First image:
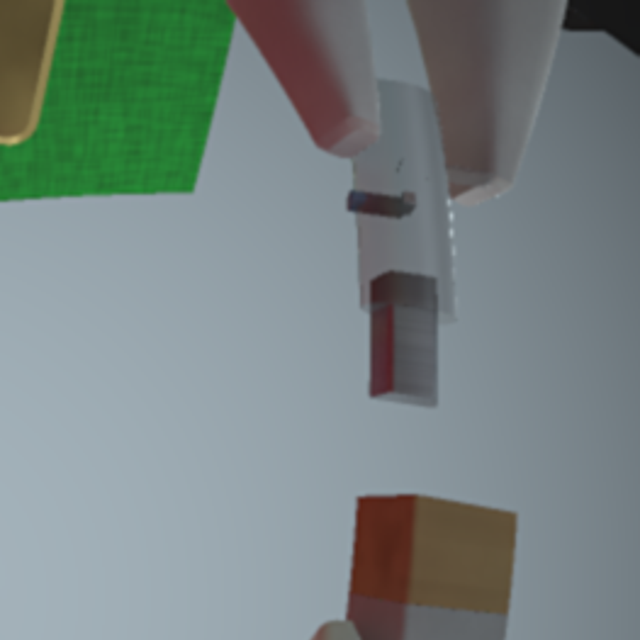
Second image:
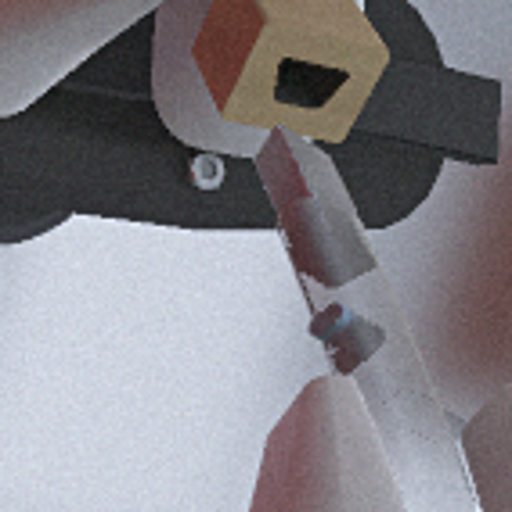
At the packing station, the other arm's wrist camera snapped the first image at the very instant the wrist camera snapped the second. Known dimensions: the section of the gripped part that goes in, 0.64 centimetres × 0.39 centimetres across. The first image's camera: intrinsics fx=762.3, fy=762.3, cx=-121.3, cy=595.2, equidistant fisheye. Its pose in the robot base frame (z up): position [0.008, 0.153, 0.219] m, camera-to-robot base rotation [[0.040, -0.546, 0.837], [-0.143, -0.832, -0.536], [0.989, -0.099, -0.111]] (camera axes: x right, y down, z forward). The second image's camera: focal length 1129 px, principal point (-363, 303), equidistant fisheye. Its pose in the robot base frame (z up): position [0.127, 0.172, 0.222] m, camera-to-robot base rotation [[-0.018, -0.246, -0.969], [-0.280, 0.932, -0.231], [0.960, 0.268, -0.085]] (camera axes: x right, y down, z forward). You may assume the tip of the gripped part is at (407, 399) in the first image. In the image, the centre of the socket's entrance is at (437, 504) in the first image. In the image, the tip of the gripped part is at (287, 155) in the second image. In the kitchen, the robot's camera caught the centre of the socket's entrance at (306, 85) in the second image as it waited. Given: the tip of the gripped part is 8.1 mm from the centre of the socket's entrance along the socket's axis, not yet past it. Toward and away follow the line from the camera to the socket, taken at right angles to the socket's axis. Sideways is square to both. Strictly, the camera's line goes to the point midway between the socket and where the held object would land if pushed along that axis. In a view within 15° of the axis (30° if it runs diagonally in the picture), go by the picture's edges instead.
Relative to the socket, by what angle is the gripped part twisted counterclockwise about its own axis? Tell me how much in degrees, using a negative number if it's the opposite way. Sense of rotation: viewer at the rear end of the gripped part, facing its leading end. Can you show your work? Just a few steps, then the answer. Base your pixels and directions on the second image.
Across its leading end, its midline runs from (269, 172) to (305, 138)
Matched to the socket, that would run from (276, 174) to (299, 135)
So it's rolled about 20° clockwise
So: -20
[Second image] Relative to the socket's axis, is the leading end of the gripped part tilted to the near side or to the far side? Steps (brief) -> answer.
If it were straight, the gripped part would be seen about 47° from end-on
It's seen about 48° from end-on
Its rear end leans 48 - 47 = 1° to the far side, so its leading end points to the near side
So: Near side
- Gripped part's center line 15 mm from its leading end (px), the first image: (405, 231)
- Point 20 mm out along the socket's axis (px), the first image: (436, 280)
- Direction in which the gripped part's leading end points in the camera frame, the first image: [-0.09, 0.99, 0.12]
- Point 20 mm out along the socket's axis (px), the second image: (402, 273)
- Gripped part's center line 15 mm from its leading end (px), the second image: (358, 316)
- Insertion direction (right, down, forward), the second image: [0.08, -0.75, 0.66]
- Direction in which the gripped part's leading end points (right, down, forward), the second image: [0.06, -0.76, 0.65]
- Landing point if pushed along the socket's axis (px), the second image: (253, 86)
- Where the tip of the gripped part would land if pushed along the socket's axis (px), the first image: (404, 497)
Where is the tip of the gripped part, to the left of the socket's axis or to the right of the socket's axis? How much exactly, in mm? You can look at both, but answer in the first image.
Left, 3.0 mm
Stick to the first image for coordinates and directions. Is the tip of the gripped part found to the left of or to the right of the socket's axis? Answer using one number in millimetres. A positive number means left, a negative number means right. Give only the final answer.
3.0
